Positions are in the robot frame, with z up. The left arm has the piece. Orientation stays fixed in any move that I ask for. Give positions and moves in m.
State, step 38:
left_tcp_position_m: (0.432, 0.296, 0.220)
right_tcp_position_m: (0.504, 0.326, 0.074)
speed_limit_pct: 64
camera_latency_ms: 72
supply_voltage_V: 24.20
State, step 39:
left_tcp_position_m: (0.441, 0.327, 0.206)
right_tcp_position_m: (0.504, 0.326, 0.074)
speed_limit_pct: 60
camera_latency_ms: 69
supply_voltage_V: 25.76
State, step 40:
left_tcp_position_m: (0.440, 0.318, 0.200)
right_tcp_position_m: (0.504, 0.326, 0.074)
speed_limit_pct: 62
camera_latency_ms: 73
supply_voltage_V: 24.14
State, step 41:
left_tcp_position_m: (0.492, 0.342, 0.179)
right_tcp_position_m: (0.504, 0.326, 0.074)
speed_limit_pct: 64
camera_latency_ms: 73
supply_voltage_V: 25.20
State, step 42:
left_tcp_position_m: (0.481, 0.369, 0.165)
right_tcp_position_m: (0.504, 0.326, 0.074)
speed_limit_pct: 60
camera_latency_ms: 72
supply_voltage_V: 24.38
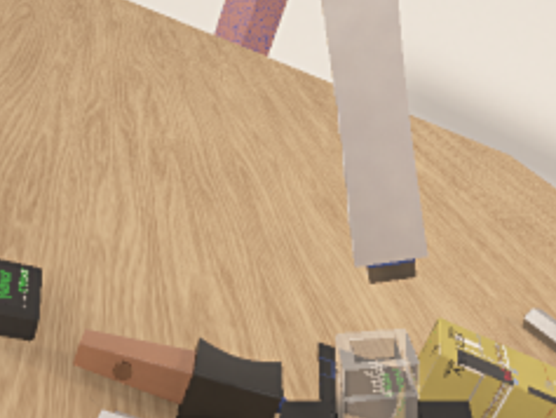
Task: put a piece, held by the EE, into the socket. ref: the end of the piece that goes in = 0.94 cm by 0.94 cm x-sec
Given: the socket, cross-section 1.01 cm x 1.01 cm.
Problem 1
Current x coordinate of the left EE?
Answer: 0.481
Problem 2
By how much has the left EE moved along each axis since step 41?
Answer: (-0.011, 0.027, -0.014)
